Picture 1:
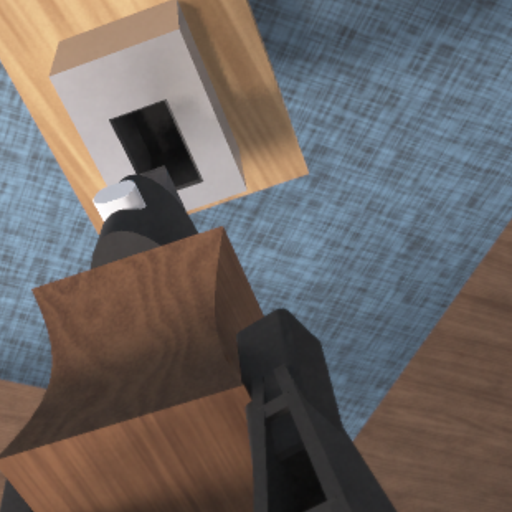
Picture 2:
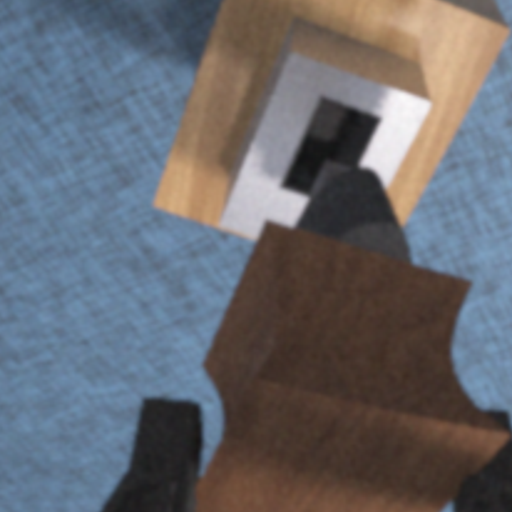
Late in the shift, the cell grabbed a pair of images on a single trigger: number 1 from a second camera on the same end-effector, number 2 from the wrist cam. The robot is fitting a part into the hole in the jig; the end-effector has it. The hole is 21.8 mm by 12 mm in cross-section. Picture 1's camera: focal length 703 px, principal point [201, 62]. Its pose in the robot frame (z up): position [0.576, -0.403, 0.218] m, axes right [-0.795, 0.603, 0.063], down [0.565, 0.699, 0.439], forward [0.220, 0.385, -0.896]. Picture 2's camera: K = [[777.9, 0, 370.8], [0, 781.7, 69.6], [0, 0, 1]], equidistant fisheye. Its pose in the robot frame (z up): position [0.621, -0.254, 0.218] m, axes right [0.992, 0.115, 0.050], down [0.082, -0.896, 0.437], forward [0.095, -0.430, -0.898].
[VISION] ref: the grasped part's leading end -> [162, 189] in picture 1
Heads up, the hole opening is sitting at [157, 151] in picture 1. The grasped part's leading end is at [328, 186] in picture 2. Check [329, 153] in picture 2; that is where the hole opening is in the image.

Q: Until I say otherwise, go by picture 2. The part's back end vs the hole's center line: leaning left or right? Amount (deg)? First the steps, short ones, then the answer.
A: Tip at [328, 186]
50 mm back along its center line: [333, 399]
If it were straight, that would be at [331, 398]
The difference has a component of 2.4 px right
At about 7.58 px/mm, that's 2.4 / 7.58 = 0.3 mm
Its back end leans asin(0.3 / 50) = 0° that way
Final answer: 0 degrees
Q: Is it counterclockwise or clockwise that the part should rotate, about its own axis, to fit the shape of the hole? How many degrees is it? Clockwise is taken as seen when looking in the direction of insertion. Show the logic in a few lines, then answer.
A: Across its tip, its midline runs from [315, 182] to [341, 190]
Matched to the hole, that would run from [315, 182] to [341, 190]
So it's rolled about 0°
Final answer: 0 degrees
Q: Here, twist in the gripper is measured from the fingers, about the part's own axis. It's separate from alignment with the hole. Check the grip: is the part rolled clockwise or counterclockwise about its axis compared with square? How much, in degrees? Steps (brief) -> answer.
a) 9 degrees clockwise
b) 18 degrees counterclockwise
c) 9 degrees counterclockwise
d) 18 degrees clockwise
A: Across its tip, its midline runs from [315, 182] to [341, 190]
Square in the fingers, that would run from [314, 185] to [342, 187]
So it's rolled about 18° clockwise
Final answer: d
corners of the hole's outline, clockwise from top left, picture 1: [112, 121], [164, 102], [200, 180], [151, 197]
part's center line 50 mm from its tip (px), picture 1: [164, 403]
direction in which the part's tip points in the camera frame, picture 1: [-0.06, -0.44, 0.90]
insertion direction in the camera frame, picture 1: [-0.06, -0.44, 0.90]
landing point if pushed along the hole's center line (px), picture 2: [328, 149]
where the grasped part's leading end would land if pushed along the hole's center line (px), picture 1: [161, 153]
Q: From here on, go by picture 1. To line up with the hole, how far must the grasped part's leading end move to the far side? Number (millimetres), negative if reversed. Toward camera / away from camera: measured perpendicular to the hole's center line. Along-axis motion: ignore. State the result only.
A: -0.6
